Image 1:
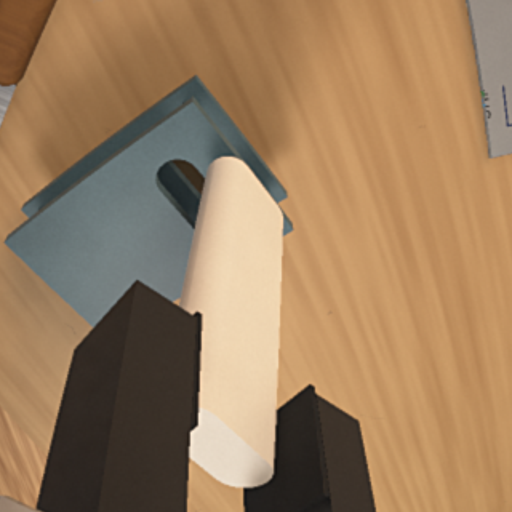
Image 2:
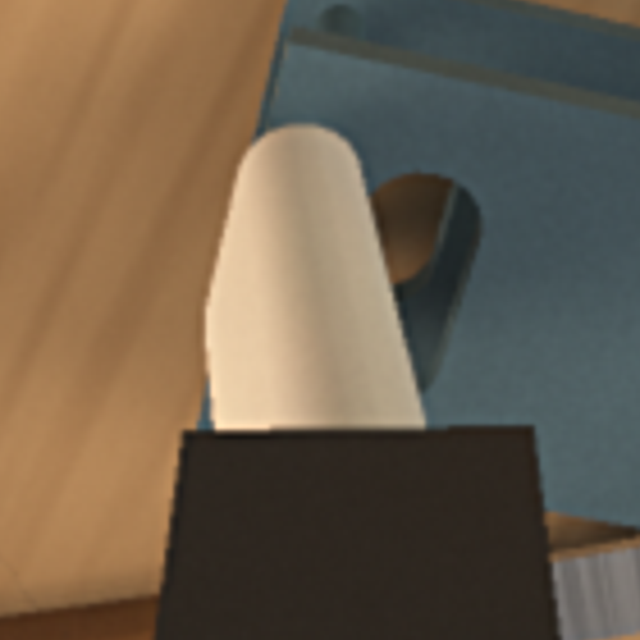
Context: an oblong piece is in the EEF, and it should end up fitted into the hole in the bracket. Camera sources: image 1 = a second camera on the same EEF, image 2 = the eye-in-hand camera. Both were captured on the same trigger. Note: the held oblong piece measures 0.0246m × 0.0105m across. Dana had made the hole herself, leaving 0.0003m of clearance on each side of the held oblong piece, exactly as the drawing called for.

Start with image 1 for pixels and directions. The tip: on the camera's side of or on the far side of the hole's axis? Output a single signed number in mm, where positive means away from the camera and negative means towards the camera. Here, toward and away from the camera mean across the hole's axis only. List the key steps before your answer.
Image 1: tip at [245, 196], hole at [195, 199]
Image 2: tip at [281, 250], hole at [401, 293]
Let g be the gap along the axis, d the offset away from image 1's camera, and s the offset to the right in image 1
s ≈ 12.2 mm
In image 1 it looks -1.7 mm out along the axis: 0.47 g + 0.88 d - 0.07 s = -1.7
In image 2 it looks -4.0 mm out along the axis: 0.52 g - 0.52 d - 0.67 s = -4.0
Solving: g = 4.6 mm, d = -3.4 mm
=> -3.4
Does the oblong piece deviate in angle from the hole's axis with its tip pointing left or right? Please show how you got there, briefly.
Tip at [245, 196]
50 mm back along its center line: [228, 347]
If it were straight, that would be at [253, 329]
The difference has a component of 23.9 px left
At about 5.55 px/mm, that's 23.9 / 5.55 = 4.3 mm
Its tail end leans asin(4.3 / 50) = 5° that way, so its tip points right
=> right
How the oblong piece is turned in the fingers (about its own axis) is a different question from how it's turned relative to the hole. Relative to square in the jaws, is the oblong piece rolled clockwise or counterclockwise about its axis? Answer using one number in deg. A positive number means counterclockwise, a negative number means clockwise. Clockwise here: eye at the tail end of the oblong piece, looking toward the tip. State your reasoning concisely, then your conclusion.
Across its tip, its midline runs from [227, 206] to [263, 187]
Square in the fingers, that would run from [231, 209] to [259, 183]
So it's rolled about 15° clockwise
=> -15
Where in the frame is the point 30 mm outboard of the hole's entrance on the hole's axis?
[190, 267]
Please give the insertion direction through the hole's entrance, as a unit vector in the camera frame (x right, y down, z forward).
[0.00, -0.63, 0.78]
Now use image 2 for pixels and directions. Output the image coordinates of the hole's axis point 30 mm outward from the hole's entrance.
[407, 498]
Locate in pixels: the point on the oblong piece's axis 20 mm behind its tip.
[303, 382]
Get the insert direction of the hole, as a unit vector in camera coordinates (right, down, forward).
[0.00, -0.49, 0.87]
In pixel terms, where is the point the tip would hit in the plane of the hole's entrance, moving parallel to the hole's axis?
[283, 224]
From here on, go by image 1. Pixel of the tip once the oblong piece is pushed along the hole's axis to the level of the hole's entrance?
[245, 188]
